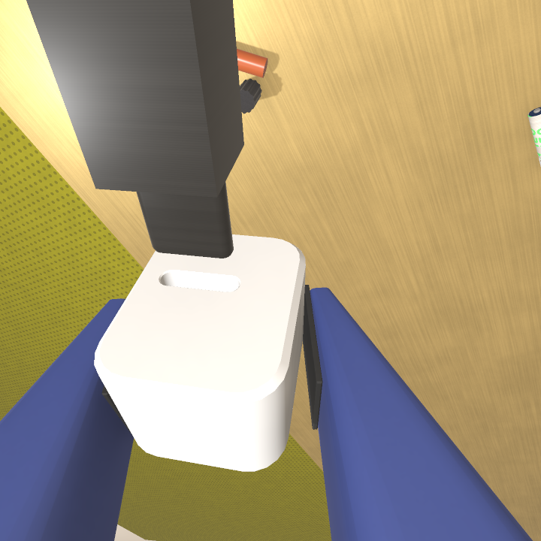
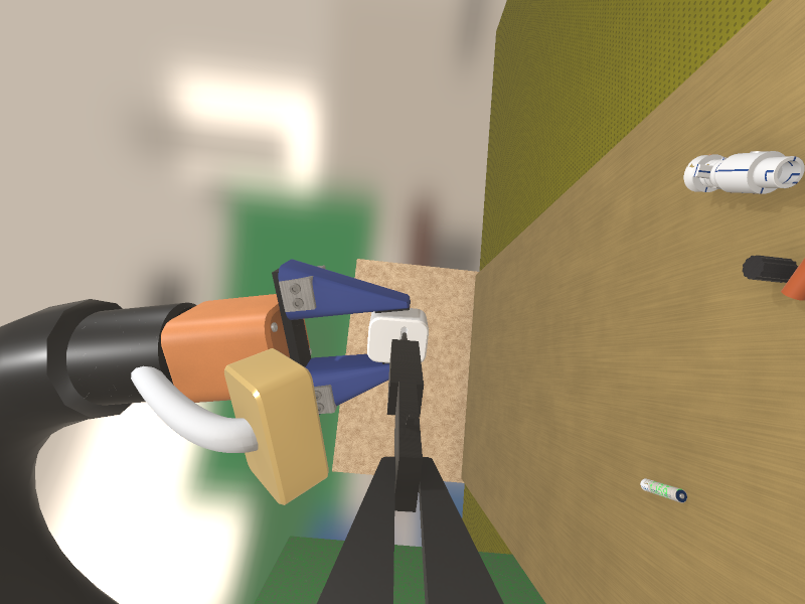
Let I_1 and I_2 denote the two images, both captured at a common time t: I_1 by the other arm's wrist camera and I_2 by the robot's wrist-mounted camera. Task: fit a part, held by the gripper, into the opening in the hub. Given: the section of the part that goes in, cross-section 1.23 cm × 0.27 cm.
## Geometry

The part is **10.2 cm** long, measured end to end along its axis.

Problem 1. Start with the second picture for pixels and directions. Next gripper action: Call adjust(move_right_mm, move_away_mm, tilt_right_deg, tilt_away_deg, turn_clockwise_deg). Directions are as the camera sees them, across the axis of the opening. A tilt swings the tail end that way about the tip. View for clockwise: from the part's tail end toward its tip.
adjust(0.0, 0.0, 0, 0, 0)

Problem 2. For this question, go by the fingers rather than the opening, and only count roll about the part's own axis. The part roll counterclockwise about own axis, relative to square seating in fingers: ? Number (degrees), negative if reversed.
-4

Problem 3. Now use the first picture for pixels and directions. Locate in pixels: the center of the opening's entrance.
(199, 280)

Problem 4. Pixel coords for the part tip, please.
(193, 250)

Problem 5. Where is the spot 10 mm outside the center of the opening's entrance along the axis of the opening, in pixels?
(188, 228)

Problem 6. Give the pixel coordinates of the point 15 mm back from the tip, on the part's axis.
(173, 154)

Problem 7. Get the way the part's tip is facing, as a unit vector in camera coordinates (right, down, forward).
[0.03, 0.74, 0.67]

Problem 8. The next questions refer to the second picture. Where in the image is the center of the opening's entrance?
(403, 338)

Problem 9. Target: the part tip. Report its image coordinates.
(403, 342)

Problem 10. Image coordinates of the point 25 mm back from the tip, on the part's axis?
(404, 363)

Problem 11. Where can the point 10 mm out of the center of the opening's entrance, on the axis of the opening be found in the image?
(403, 345)

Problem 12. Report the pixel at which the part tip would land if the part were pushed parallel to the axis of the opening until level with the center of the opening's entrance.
(403, 338)

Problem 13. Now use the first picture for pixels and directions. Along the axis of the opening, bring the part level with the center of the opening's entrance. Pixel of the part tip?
(199, 280)
